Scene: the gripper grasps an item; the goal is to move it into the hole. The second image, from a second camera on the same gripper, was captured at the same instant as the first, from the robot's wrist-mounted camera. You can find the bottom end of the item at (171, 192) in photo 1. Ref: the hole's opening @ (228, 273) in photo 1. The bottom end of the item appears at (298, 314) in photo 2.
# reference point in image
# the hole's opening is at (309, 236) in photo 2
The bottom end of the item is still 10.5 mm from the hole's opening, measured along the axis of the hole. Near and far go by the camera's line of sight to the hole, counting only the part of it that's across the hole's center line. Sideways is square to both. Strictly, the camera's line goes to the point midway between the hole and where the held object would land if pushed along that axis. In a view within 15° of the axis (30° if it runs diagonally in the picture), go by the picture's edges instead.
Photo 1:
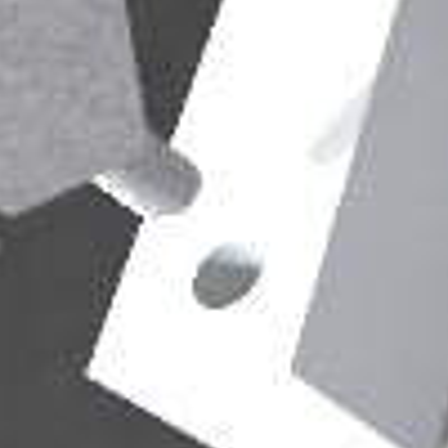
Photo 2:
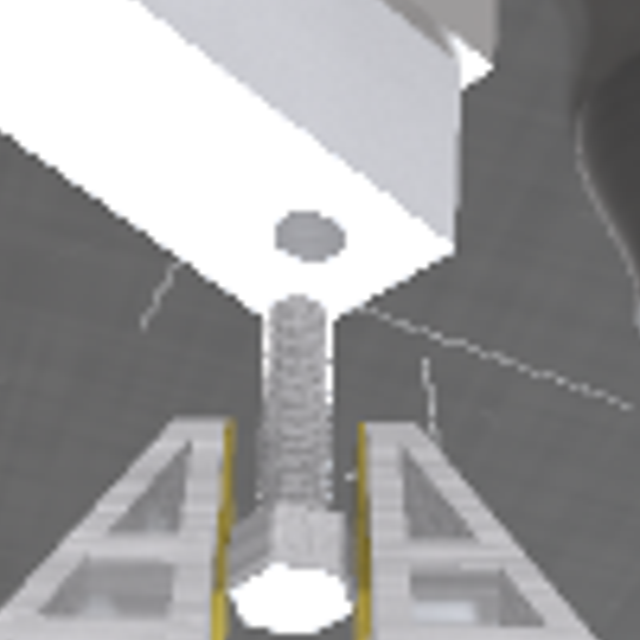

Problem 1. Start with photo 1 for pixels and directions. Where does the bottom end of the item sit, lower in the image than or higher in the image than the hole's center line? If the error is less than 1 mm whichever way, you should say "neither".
Higher
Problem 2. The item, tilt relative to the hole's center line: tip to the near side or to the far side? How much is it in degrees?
Far side, 5°
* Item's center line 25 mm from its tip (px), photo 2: (291, 592)
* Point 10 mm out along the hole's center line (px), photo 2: (297, 327)
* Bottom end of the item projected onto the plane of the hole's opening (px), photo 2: (310, 218)
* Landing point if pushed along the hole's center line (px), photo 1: (251, 255)
